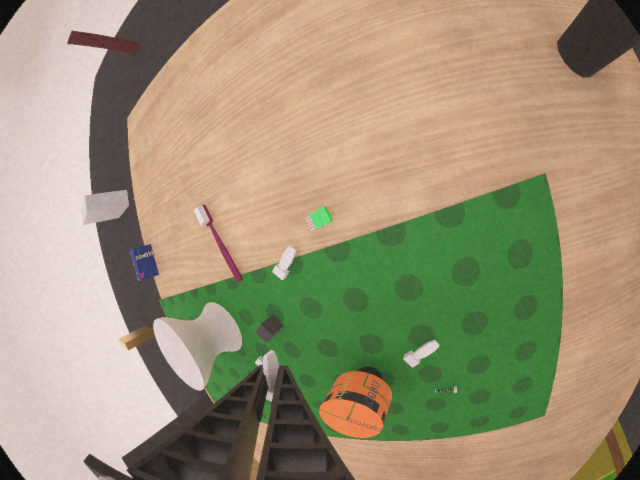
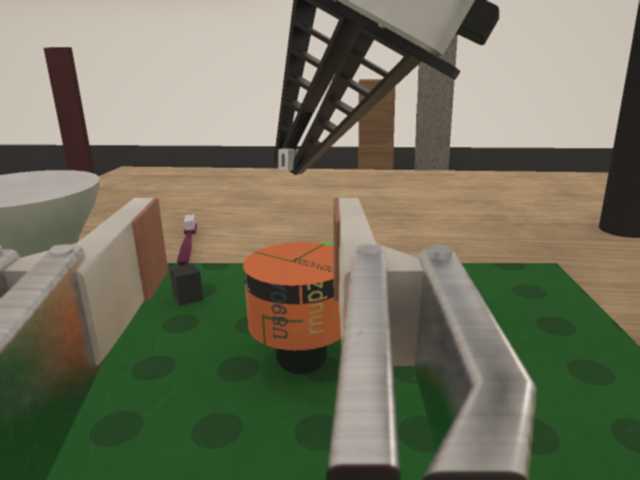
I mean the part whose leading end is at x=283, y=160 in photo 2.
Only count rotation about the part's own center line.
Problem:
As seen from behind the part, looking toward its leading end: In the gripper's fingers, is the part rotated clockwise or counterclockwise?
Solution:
Clockwise
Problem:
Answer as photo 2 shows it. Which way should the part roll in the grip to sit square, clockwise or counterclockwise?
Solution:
Clockwise
